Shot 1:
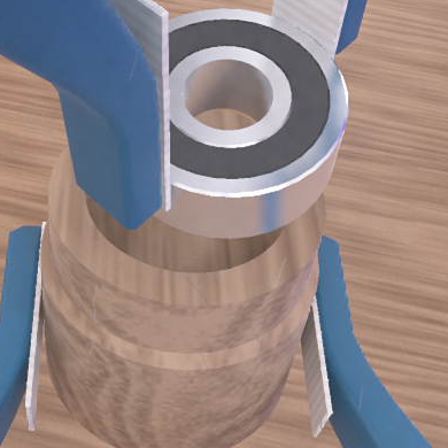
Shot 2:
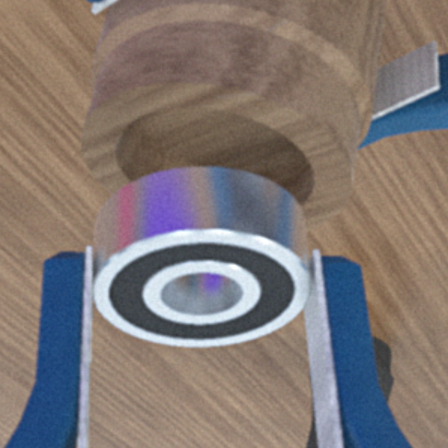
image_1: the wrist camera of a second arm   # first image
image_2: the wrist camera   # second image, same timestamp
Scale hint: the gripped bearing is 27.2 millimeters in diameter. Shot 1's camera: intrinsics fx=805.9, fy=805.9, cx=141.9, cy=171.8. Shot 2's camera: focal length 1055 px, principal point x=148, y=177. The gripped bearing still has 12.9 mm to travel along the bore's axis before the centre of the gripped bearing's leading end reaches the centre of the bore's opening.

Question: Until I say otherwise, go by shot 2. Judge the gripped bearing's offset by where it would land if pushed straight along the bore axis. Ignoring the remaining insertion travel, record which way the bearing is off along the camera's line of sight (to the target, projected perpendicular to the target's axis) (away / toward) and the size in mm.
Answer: Toward, 4.8 mm
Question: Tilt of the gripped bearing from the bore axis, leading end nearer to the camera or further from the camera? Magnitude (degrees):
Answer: Further, 6°
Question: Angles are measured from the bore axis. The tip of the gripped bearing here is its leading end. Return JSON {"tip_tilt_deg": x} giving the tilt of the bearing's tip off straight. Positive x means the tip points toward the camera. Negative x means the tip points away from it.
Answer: {"tip_tilt_deg": -6}
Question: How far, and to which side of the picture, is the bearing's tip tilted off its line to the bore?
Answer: 12° to the left
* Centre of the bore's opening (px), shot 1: x=187, y=192
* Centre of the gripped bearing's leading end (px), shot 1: x=223, y=141
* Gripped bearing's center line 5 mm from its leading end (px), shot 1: x=225, y=117
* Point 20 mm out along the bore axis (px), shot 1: x=201, y=77
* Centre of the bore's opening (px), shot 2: x=213, y=169
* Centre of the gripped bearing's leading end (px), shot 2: x=199, y=231
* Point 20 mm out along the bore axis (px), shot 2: x=185, y=296
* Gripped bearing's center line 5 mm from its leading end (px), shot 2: x=200, y=264
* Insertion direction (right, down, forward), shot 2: [0.21, -0.82, 0.53]
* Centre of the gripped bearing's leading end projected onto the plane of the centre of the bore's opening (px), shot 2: x=216, y=150
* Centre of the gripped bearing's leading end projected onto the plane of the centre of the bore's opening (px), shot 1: x=212, y=211
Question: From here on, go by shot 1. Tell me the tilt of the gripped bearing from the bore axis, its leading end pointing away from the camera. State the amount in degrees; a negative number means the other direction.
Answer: 13
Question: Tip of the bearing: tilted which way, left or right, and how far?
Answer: 3° to the right
